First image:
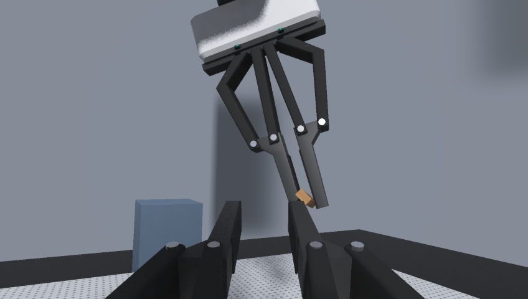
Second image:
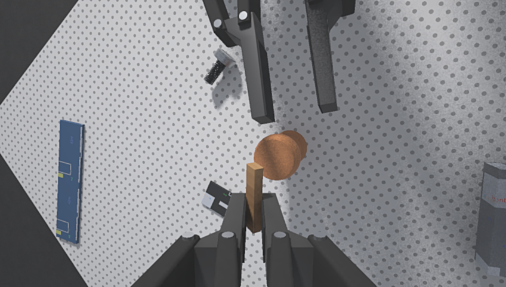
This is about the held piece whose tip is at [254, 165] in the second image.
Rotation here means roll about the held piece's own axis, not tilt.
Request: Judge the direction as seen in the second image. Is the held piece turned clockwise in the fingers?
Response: No
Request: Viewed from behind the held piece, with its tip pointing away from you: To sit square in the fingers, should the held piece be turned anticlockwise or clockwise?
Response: Anticlockwise
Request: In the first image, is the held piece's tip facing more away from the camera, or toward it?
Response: Toward
